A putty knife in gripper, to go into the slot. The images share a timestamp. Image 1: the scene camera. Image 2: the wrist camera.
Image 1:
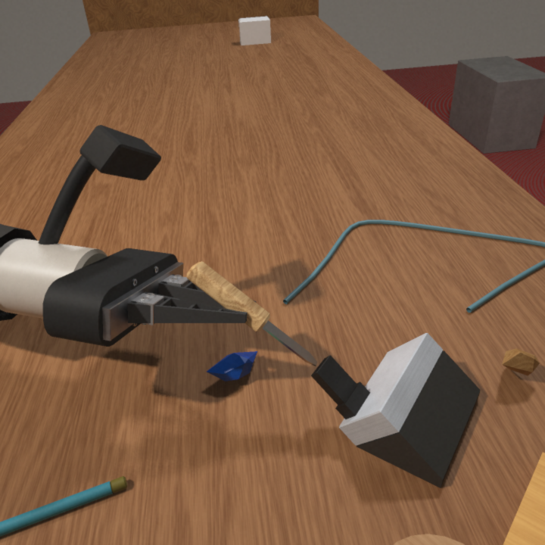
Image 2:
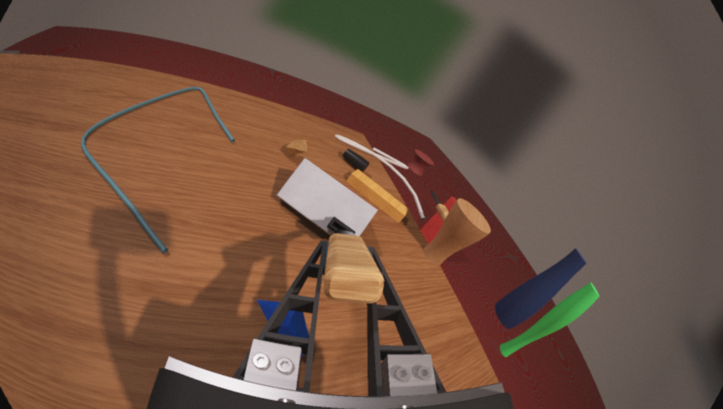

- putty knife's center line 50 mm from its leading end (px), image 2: [345, 245]
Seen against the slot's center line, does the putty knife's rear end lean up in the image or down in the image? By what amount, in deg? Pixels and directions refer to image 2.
down, 10°
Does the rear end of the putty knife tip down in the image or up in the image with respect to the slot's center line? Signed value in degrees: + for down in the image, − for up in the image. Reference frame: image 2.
10
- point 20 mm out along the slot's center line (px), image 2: [342, 228]
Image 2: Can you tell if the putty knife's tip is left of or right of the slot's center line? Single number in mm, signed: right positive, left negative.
0.9
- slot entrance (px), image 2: [341, 228]
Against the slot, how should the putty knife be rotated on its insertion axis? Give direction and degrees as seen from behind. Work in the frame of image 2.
Clockwise 29°
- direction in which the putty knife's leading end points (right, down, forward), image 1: [0.79, 0.61, -0.04]
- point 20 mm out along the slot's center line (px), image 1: [301, 344]
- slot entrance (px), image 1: [320, 365]
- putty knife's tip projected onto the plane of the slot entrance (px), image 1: [319, 366]
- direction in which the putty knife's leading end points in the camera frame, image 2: [-0.10, -0.07, 0.99]
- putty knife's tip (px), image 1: [316, 363]
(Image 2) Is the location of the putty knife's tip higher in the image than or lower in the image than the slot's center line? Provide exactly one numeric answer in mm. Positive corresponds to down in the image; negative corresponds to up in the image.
1.4
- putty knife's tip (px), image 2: [343, 230]
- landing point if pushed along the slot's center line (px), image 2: [343, 230]
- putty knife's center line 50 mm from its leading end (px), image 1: [261, 321]
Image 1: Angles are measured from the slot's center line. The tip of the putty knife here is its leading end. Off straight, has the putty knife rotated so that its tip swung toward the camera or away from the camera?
Toward the camera
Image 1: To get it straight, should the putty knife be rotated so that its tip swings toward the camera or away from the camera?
Away from the camera
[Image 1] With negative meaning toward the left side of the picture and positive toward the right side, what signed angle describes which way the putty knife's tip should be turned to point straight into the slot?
-10°
